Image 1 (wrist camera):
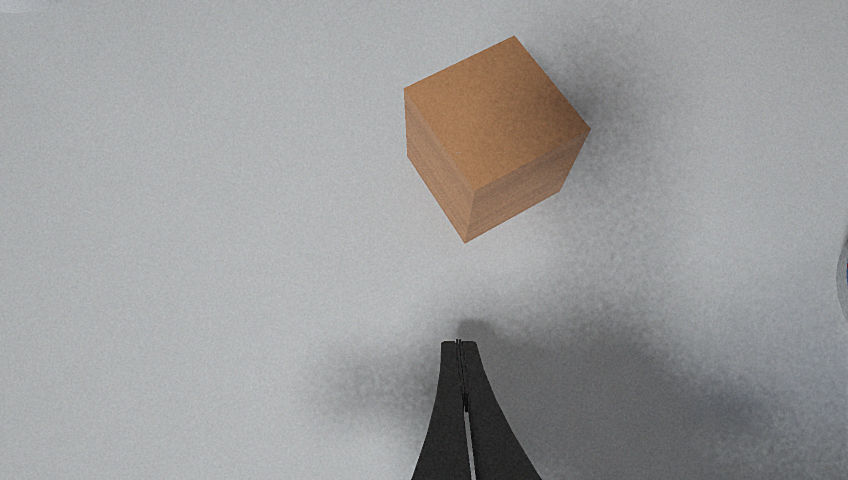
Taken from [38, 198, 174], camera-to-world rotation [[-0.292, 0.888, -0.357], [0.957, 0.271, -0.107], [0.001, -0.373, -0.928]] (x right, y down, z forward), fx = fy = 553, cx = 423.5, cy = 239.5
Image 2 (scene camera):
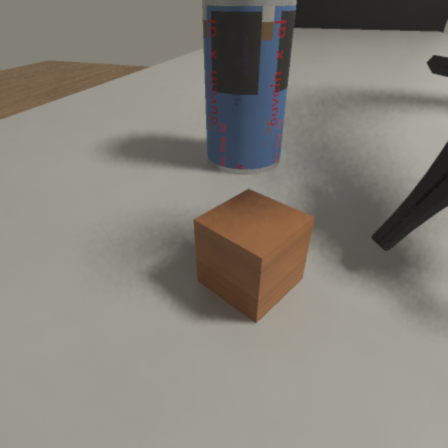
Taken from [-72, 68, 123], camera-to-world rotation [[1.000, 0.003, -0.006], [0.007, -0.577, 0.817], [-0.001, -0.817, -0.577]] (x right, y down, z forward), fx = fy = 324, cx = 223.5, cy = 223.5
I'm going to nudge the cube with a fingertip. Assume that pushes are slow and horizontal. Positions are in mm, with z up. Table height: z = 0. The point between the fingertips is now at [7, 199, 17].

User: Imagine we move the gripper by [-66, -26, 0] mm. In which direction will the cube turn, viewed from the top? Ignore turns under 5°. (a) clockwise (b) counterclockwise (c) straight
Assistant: a

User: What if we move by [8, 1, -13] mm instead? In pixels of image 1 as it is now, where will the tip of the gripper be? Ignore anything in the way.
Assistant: [452, 381]

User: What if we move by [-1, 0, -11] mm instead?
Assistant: [457, 352]

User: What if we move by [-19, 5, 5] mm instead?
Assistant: [493, 287]
